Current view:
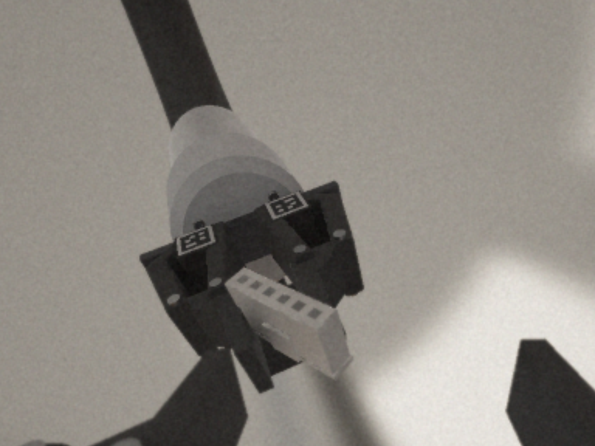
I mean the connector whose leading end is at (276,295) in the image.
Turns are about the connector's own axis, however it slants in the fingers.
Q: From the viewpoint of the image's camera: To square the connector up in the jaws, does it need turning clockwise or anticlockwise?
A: clockwise
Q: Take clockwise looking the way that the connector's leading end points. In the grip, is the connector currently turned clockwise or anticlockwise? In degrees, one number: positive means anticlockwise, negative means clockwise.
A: -29.9
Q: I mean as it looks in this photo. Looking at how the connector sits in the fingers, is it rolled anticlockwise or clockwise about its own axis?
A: anticlockwise
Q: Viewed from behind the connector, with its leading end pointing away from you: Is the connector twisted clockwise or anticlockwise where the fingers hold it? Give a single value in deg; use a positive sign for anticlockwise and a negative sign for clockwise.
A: -29.9
